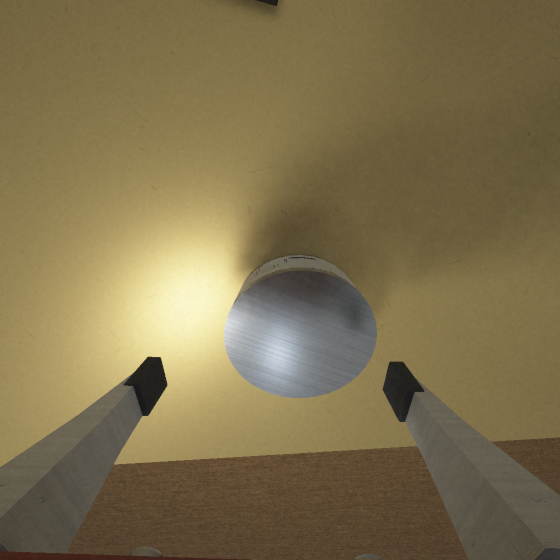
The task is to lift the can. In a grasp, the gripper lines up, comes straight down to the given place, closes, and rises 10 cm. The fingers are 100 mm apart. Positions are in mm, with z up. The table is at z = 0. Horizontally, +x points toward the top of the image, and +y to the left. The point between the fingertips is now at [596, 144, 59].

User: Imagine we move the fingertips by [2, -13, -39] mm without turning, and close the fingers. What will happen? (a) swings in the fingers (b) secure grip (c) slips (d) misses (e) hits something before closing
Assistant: b

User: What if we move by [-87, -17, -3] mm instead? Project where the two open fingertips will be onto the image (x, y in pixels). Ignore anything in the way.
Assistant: [222, 478] and [386, 482]

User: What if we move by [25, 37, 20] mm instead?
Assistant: [6, 356] and [310, 362]

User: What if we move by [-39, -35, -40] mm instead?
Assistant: [255, 372] and [400, 375]

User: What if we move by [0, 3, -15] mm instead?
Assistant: [175, 349] and [366, 352]
